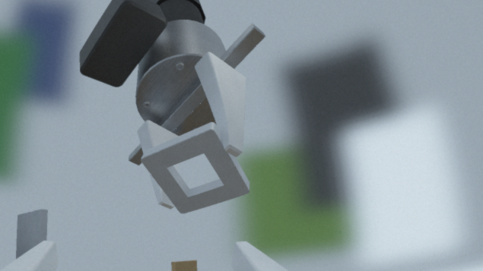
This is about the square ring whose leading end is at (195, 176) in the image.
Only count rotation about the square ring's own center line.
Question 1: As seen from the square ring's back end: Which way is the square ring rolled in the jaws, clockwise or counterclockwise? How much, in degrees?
counterclockwise, 20°

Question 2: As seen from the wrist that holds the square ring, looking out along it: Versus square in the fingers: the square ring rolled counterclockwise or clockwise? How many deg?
counterclockwise, 20°
